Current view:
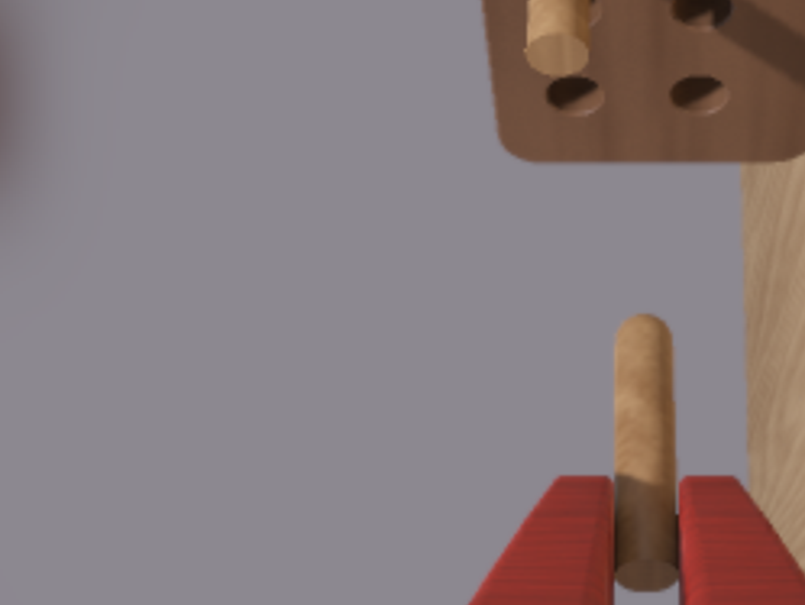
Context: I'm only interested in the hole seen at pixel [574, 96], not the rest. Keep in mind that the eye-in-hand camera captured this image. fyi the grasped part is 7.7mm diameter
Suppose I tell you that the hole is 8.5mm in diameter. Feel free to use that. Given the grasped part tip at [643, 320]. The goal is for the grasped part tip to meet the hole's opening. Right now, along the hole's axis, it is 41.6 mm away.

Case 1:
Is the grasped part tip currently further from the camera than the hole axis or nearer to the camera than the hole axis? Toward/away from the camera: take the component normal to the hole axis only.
Nearer
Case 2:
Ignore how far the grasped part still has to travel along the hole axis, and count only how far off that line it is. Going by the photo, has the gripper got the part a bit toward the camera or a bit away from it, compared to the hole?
A bit toward the camera, 2 mm.
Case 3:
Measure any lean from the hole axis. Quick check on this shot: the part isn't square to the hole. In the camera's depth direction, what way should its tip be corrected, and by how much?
Toward the camera, 8°
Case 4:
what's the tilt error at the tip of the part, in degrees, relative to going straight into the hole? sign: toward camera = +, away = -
-8°
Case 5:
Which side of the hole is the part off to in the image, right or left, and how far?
Right, 10 mm
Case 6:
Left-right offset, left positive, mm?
-10 mm
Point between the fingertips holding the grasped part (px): [646, 523]
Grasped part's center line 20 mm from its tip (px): [645, 441]
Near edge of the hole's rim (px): [574, 77]
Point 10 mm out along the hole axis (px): [572, 147]
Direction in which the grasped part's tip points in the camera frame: [-0.01, -0.70, 0.71]
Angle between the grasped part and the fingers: 32°
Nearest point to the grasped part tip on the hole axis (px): [567, 329]
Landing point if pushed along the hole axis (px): [642, 86]
